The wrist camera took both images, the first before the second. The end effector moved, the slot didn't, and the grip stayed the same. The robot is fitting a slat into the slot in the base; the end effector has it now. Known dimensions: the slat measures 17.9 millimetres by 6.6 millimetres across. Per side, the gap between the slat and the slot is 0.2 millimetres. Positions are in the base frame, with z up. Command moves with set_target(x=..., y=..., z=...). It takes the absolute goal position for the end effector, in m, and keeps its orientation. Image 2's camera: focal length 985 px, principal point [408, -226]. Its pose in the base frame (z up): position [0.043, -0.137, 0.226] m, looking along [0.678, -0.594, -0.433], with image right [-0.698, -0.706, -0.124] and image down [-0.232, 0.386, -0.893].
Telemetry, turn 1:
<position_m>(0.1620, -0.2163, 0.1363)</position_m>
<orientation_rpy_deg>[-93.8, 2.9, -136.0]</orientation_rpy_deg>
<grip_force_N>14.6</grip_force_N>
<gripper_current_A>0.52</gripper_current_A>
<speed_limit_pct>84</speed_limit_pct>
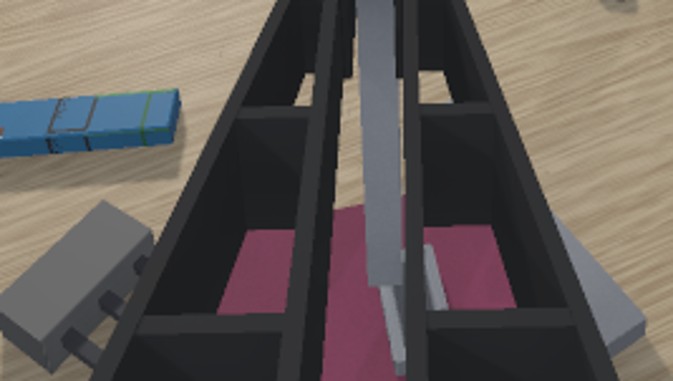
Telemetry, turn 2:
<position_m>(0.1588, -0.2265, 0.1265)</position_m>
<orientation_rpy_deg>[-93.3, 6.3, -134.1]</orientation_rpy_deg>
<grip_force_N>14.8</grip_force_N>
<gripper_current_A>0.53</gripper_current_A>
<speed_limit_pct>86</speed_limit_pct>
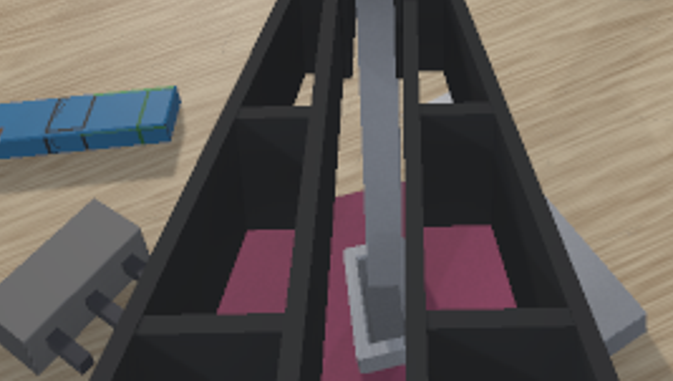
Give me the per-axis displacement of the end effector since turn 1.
(-0.0032, -0.0102, -0.0098)
